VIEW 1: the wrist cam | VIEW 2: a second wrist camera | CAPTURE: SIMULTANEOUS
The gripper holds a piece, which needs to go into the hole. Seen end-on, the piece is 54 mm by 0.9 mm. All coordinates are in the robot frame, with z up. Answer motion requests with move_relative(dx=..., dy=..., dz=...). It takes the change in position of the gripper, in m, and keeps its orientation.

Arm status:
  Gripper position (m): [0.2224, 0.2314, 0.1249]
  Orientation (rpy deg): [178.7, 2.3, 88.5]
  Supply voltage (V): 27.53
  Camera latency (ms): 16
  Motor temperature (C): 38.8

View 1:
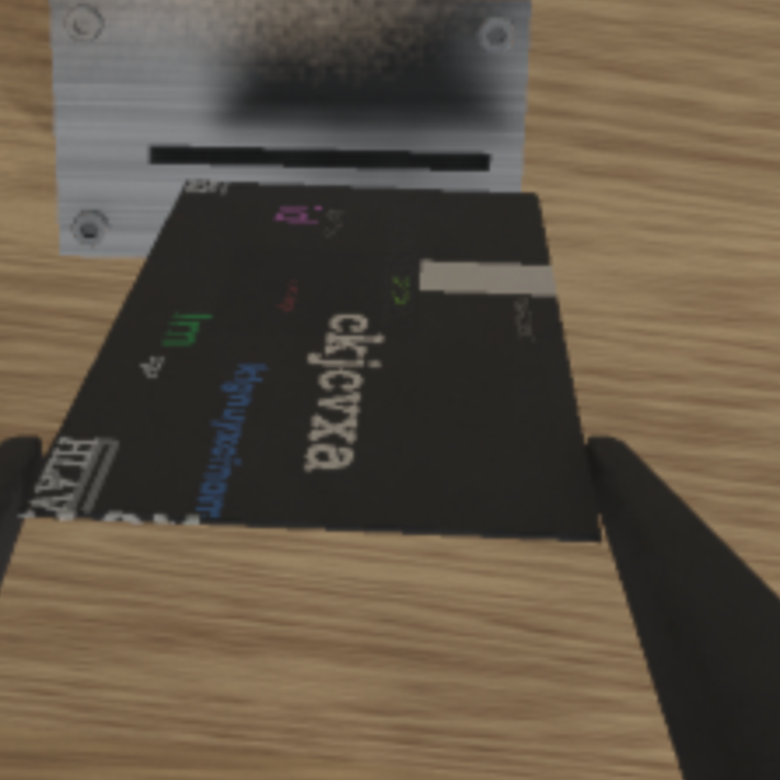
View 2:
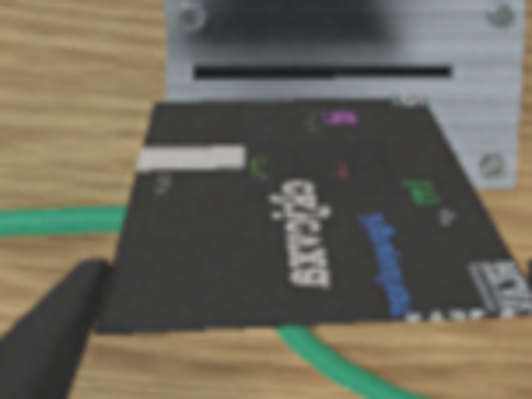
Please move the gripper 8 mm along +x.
move_relative(dx=0.0080, dy=0.0000, dz=0.0000)
